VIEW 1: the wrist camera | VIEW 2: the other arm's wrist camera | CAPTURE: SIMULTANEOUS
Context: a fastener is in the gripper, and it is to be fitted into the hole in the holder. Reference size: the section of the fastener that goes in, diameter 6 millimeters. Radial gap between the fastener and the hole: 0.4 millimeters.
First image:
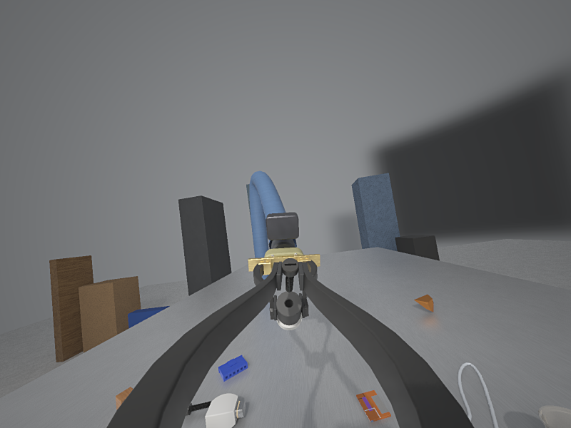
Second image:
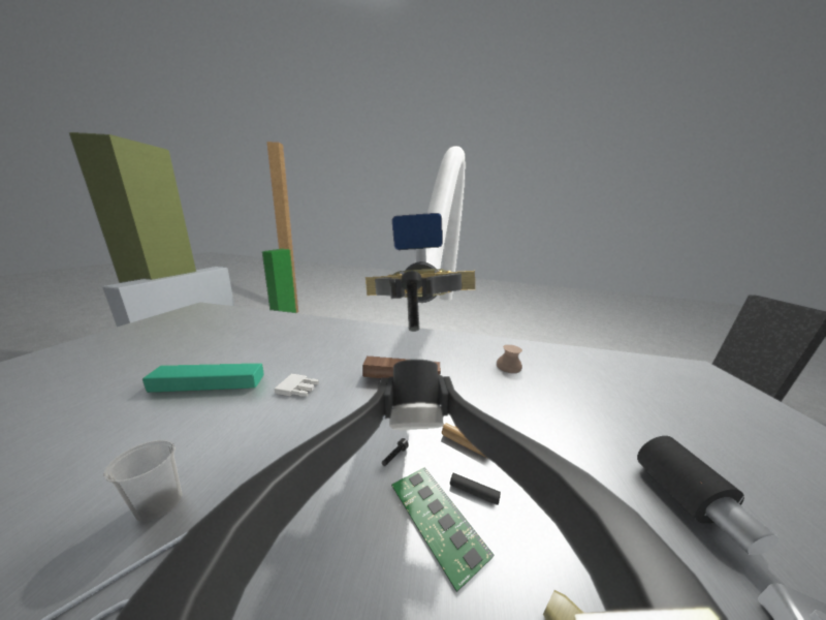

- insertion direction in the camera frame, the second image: [0.03, 0.90, -0.43]
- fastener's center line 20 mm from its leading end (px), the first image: (289, 274)
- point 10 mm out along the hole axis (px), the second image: (415, 346)
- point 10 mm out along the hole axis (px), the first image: (288, 297)
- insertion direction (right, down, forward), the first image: [0.00, 0.74, 0.68]
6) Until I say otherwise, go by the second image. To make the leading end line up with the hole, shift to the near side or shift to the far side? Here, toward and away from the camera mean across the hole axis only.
far side
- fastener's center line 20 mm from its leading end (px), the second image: (412, 295)
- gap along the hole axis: 17.9 mm
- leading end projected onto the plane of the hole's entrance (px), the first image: (289, 299)
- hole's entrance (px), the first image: (289, 303)
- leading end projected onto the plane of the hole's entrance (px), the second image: (414, 363)
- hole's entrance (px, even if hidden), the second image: (415, 365)
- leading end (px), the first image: (289, 288)
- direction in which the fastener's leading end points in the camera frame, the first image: [-0.04, 0.73, 0.68]
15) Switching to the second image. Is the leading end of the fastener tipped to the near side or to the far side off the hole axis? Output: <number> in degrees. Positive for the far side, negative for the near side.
0
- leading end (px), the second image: (414, 329)
